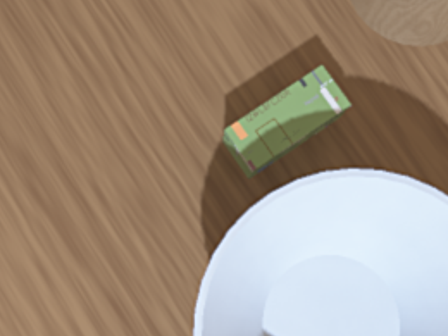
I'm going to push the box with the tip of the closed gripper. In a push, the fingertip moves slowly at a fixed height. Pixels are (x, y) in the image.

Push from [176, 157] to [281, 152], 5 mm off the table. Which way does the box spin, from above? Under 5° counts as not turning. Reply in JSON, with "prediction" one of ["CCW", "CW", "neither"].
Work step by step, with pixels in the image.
In the image, it goes mostly right.
The center of mass is at [284, 123]. Projected to the push's height, it's at [282, 127].
The push's line passes below the center of mass.
Pushing right, below the center of mass, turns it counterclockwise.
Answer: {"prediction": "CCW"}
